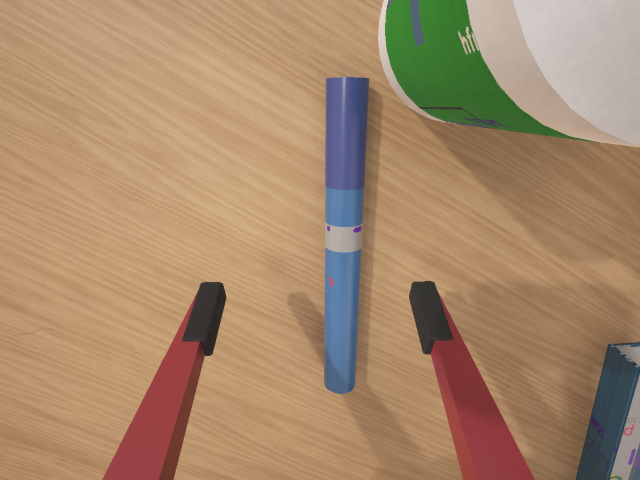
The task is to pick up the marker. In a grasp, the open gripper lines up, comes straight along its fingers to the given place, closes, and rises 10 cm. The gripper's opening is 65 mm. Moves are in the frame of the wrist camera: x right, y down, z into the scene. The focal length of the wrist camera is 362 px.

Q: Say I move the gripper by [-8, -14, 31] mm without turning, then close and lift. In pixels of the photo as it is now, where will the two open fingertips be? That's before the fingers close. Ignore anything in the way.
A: [225, 249] and [373, 248]

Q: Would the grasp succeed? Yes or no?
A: Yes
